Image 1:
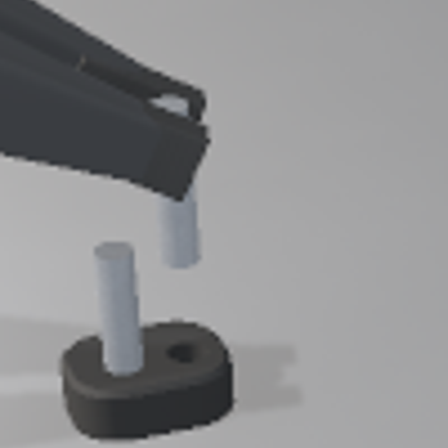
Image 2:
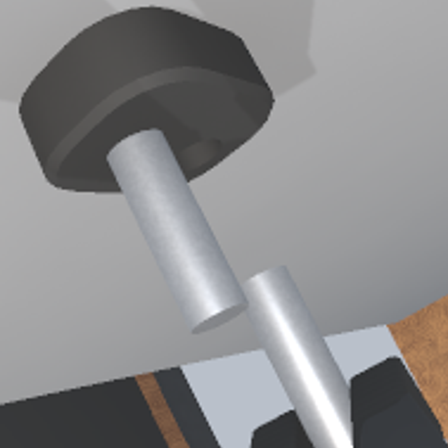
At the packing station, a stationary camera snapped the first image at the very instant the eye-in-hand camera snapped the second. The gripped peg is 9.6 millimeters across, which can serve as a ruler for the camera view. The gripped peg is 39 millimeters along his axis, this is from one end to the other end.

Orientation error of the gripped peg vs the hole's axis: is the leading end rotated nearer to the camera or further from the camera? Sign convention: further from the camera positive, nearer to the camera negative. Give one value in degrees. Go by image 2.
0
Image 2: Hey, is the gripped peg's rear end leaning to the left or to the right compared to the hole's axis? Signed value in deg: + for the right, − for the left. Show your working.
Leading end at (260, 280)
30 mm back along its center line: (343, 440)
If it were straight, that would be at (343, 440)
The difference has a component of 0.3 px to the left
At about 6.11 px/mm, that's 0.3 / 6.11 = 0.0 mm
Its rear end leans asin(0.0 / 30) = 0° that way
Answer: 0
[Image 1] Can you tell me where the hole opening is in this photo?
(187, 351)
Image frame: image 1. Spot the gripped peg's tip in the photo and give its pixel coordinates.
(180, 259)
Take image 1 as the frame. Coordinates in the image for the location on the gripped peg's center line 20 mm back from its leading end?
(174, 182)
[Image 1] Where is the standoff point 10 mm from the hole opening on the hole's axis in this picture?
(184, 315)
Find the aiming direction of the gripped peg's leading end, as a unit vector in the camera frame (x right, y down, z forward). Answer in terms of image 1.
[0.00, 0.77, 0.64]
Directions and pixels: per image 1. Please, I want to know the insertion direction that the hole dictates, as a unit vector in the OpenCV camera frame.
[0.00, 0.77, 0.64]
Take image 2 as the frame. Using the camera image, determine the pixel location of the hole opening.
(195, 155)
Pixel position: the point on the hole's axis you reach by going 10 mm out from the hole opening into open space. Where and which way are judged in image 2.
(220, 203)
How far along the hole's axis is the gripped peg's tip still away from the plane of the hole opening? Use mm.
25.3 mm
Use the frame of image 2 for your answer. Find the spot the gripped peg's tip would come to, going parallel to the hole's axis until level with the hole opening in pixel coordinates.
(196, 155)
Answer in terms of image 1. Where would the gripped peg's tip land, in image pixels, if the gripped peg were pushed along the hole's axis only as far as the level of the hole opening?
(187, 351)
